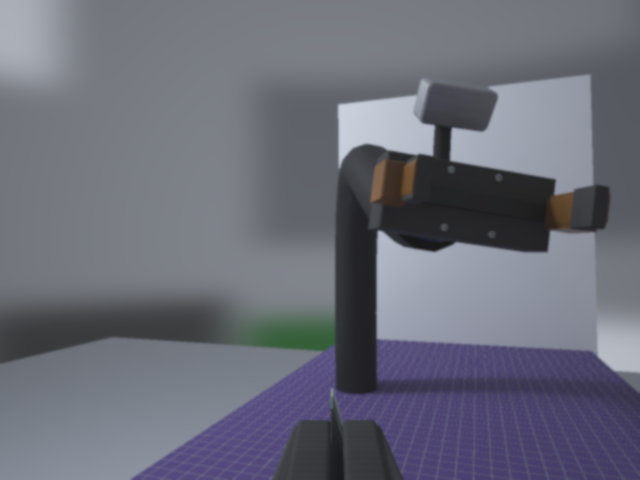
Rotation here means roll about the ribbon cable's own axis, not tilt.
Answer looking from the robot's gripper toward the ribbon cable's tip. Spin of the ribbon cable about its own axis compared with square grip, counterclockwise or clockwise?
Counterclockwise
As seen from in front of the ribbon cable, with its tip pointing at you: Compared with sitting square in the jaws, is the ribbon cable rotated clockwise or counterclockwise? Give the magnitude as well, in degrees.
15° clockwise
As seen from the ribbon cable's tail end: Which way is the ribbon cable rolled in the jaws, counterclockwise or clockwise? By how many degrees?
15° counterclockwise
